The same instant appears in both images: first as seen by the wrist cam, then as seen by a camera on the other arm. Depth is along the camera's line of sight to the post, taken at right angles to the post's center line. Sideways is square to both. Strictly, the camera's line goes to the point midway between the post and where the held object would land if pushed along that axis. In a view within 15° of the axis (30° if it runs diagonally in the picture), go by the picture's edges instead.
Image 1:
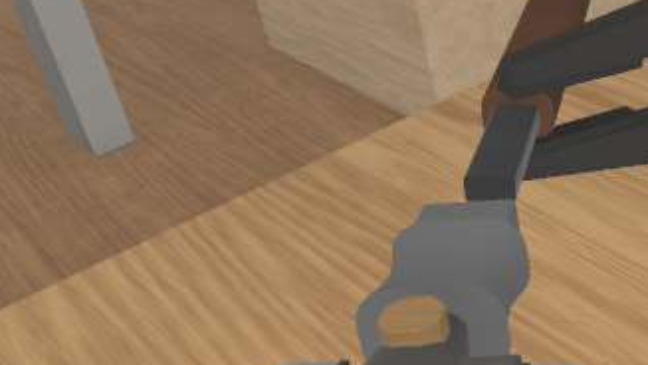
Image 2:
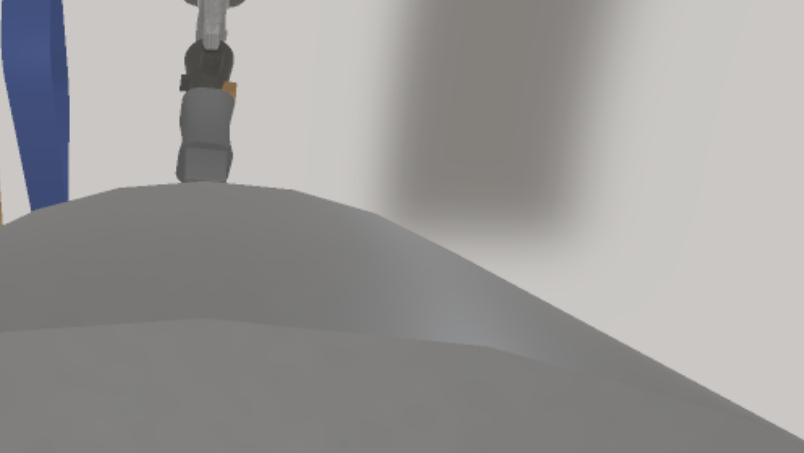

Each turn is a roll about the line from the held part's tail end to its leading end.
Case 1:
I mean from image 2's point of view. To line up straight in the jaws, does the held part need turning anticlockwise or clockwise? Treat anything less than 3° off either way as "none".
Anticlockwise
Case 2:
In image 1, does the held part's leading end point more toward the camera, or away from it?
Away
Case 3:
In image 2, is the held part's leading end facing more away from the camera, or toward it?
Toward
